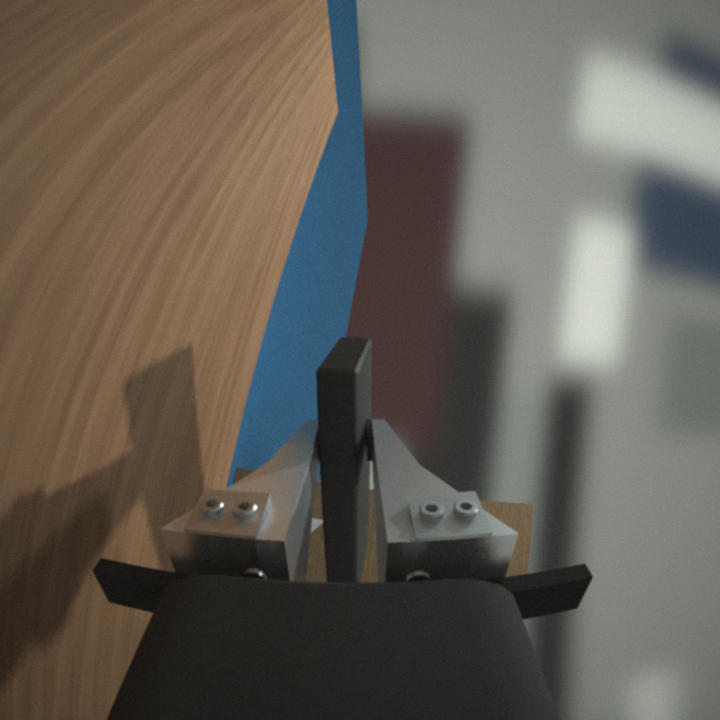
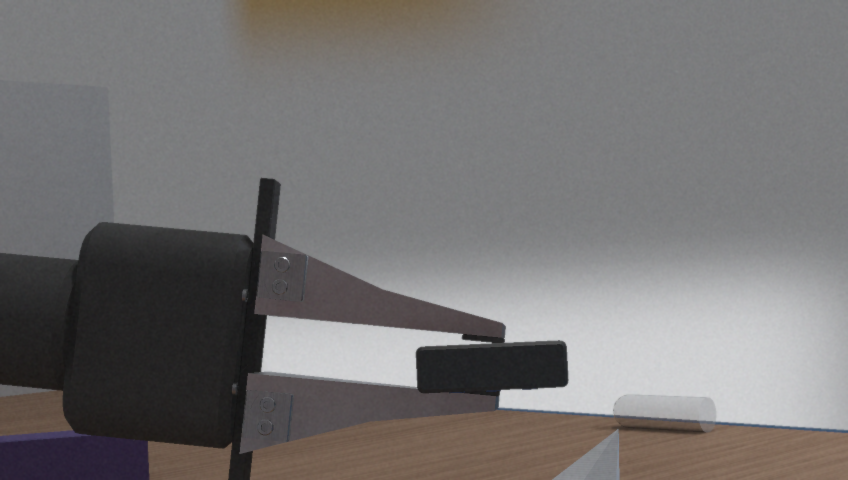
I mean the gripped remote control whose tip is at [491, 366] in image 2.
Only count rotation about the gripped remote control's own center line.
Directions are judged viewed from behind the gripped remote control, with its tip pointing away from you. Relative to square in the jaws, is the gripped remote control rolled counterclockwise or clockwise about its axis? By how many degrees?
clockwise, 8 degrees
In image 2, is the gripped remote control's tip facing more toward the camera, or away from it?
toward
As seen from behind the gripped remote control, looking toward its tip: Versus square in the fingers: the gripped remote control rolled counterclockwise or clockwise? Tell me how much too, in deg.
clockwise, 8 degrees
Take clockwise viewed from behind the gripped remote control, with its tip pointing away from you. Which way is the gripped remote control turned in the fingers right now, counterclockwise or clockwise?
clockwise
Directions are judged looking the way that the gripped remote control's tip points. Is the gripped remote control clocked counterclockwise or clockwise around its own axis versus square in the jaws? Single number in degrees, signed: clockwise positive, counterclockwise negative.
+8
